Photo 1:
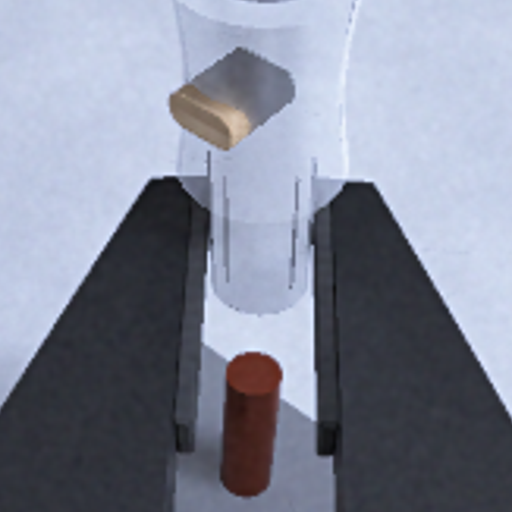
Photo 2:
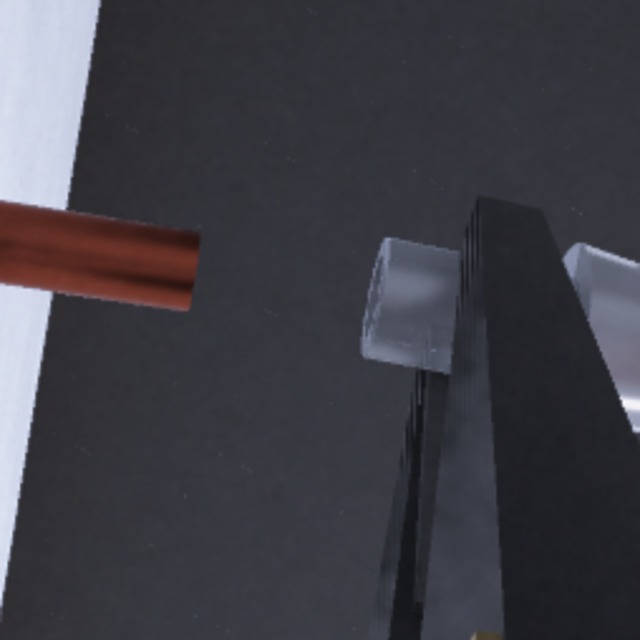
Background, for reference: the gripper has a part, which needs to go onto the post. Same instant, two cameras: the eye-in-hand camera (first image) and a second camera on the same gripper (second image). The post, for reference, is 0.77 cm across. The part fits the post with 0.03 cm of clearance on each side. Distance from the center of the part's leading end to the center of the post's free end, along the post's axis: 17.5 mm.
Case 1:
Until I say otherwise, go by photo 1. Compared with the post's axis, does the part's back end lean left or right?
Left

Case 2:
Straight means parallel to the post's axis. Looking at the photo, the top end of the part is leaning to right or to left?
left

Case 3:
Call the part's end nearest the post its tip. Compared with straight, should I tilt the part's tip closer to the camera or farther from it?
Closer to the camera.

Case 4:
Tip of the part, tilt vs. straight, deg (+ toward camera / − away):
-6°
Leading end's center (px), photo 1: [259, 277]
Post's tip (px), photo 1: [254, 372]
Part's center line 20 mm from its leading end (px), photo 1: [262, 157]
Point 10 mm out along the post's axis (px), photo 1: [258, 321]
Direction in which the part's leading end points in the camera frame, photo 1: [0.00, 0.70, 0.71]
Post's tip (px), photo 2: [194, 271]
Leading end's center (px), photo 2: [373, 296]
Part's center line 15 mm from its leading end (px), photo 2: [518, 325]
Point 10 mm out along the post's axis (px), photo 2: [297, 287]
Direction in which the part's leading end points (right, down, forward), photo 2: [-0.97, -0.19, -0.15]
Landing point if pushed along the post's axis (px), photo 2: [194, 269]
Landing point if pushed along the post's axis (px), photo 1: [252, 372]
